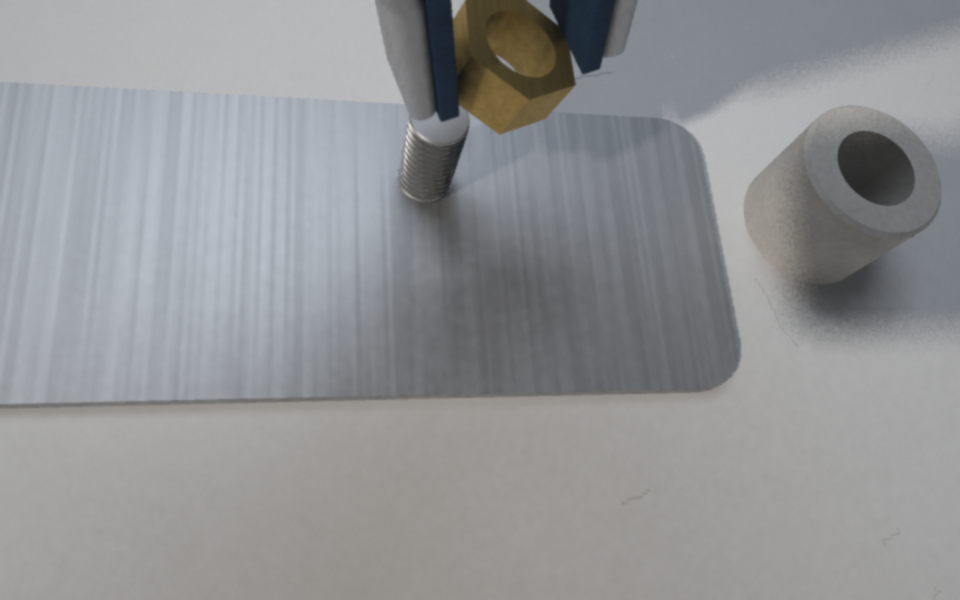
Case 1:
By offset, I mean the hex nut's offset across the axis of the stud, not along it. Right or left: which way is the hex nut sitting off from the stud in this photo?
right
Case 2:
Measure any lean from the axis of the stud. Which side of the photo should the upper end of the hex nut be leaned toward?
The left.
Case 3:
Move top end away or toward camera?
toward
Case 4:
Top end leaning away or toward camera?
away
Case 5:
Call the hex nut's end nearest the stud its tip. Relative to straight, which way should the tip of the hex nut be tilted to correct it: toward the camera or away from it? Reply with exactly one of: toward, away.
away
